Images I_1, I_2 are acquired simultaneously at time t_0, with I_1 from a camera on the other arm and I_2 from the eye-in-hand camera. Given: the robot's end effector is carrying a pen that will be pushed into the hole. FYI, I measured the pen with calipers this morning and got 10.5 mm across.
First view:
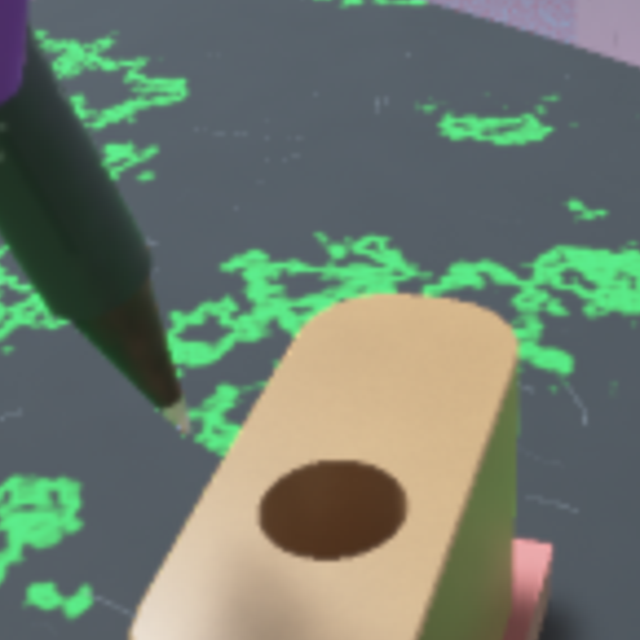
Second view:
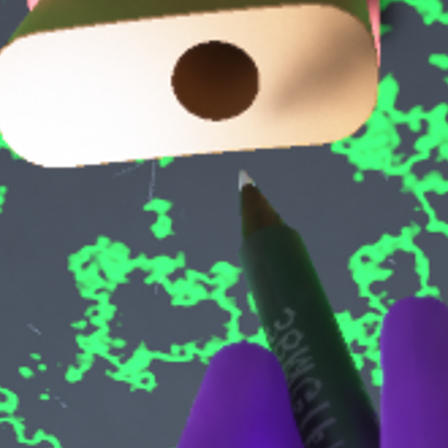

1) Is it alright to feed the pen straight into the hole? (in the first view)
Not yet. Tilt the pen's rear end 12.8° to the right and 9.4° away from the viewer, pivoting on its leading end. Move the pen 0.0135 m to the right and 0.0022 m toward the viewer. Then guide it straight in.
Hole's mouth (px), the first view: (332, 507)
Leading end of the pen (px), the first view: (188, 431)
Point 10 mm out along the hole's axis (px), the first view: (324, 434)
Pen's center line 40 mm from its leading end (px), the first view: (10, 127)
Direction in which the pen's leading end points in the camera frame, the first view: [0.26, 0.50, 0.83]
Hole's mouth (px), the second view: (215, 81)
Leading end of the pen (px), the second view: (241, 172)
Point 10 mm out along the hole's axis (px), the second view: (211, 104)
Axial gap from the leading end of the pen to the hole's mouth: 0.0114 m
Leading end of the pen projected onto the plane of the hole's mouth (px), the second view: (244, 143)
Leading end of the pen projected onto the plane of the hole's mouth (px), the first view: (205, 514)

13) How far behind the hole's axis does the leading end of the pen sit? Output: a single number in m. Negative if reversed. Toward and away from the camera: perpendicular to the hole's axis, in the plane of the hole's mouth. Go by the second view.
0.0118

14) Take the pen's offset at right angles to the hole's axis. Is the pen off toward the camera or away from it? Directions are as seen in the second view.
away
